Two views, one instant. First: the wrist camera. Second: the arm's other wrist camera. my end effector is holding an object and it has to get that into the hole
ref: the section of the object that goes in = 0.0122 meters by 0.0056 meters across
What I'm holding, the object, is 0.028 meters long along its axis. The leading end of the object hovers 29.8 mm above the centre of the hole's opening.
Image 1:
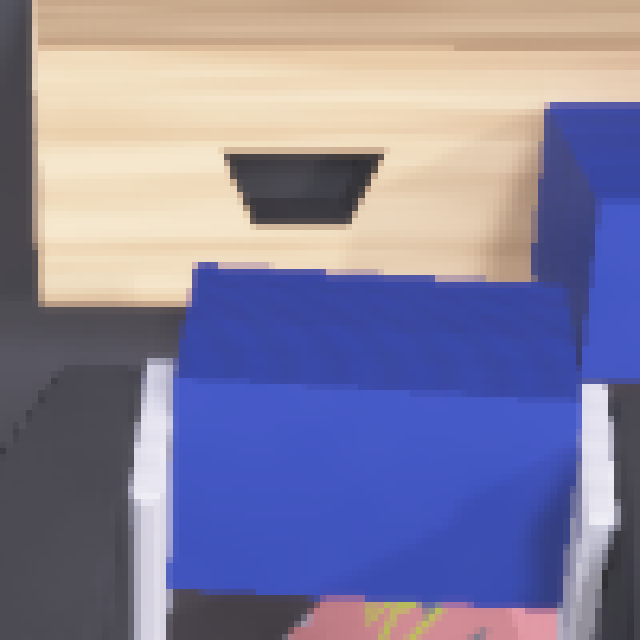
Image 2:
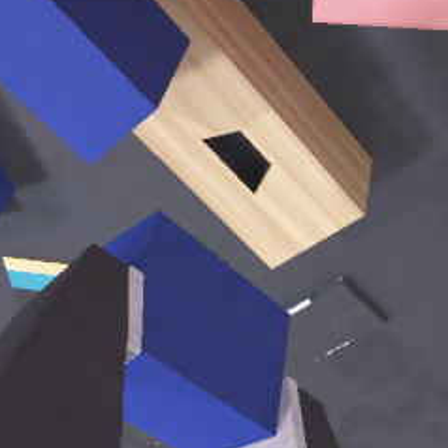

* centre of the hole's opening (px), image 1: (302, 189)
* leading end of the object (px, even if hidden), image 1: (372, 341)
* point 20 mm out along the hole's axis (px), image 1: (331, 287)
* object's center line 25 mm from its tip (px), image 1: (371, 480)
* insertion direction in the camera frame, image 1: [-0.12, -0.52, 0.85]
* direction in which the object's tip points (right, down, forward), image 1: [0.03, -0.46, 0.89]
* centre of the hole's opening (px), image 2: (242, 158)
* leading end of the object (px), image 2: (198, 255)
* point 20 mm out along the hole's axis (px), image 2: (219, 225)
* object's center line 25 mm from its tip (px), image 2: (170, 392)
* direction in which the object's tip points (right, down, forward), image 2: [0.12, -0.84, 0.52]
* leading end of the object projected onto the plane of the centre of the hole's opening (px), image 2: (235, 150)
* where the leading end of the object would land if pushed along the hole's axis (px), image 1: (324, 190)
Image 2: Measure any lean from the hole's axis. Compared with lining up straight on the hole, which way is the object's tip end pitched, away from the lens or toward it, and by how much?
Toward the lens, 7°
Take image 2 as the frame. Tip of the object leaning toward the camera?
Yes
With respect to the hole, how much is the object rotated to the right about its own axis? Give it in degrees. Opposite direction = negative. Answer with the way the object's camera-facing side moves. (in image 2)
1
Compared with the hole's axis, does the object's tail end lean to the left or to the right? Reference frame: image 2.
right
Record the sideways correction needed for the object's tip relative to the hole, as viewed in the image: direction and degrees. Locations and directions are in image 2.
Right, 5°
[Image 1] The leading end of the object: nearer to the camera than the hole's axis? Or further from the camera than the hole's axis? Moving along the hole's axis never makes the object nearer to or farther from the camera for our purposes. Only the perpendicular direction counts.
further
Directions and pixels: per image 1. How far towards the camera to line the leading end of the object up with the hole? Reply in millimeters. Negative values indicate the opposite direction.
0.7
